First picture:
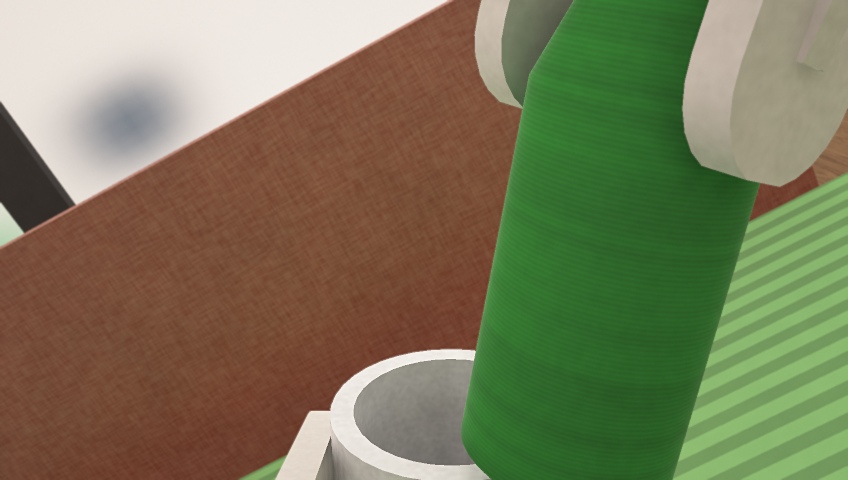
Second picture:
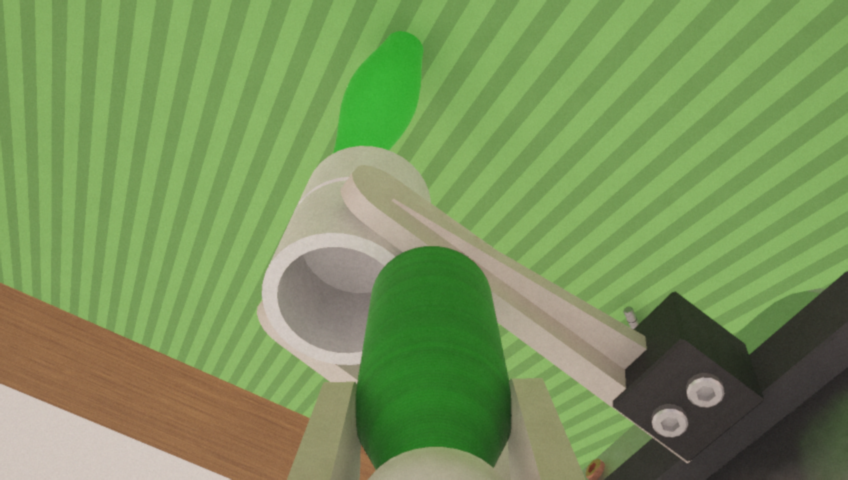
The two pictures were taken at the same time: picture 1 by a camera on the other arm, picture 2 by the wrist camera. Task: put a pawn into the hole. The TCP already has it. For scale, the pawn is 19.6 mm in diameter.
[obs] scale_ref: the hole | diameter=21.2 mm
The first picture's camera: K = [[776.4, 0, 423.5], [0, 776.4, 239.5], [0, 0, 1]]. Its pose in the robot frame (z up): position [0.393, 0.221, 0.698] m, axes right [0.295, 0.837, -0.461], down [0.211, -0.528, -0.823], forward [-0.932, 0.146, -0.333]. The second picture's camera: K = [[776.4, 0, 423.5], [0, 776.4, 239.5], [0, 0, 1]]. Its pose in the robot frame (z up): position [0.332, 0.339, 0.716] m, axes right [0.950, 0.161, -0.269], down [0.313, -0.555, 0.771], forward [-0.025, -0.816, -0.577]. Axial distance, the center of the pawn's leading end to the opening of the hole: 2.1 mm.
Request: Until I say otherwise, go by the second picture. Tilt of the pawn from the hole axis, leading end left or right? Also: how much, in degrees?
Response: Left, 2°

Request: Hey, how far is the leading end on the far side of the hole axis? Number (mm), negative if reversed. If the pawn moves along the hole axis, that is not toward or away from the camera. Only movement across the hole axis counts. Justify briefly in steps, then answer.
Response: The second picture: leading end at x=431, y=301, hole at x=339, y=302
The first picture: leading end at x=563, y=452, hole at x=451, y=406
Let g be the gap along the axis, d the offset away from the second picture's camera, and s the offset to the right in the second picture
s ≈ 14.7 mm
In the second picture it looks -4.1 mm out along the axis: 0.57 g + 0.82 d - 0.08 s = -4.1
In the first picture it looks -4.3 mm out along the axis: 0.85 g - 0.21 d - 0.48 s = -4.3
Solving: g = 2.0 mm, d = -5.0 mm
So: -5.0

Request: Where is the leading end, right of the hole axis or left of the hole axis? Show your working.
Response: Leading end at x=431, y=301, hole at x=339, y=302
Gap along the axis ≈ 2.1 mm
Pushed straight in, it lands at x=432, y=294
Its miss has a component of 88.9 px right
Scale that way ≈ 6.06 px/mm
Offset = 88.9 / 6.06 = 14.7 mm
So: Right

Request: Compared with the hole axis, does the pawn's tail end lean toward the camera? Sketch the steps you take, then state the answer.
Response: Leading end at x=431, y=301
30 mm back along its center line: x=433, y=400
If it were straight, that would be at x=417, y=431
The difference has a component of 30.9 px toward the camera
At about 6.06 px/mm, that's 30.9 / 6.06 = 5.1 mm
Its tail end leans asin(5.1 / 30) = 10° that way, so its leading end points away from the camera
So: Yes

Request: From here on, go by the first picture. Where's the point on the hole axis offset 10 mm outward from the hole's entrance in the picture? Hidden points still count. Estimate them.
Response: x=450, y=322

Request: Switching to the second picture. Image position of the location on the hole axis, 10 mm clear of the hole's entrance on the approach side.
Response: x=329, y=337

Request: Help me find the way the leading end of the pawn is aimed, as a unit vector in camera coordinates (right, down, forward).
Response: [0.00, -0.34, 0.94]

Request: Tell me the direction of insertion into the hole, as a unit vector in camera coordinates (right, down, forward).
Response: [0.07, -0.48, 0.87]

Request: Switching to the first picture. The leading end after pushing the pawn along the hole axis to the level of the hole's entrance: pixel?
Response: x=562, y=471
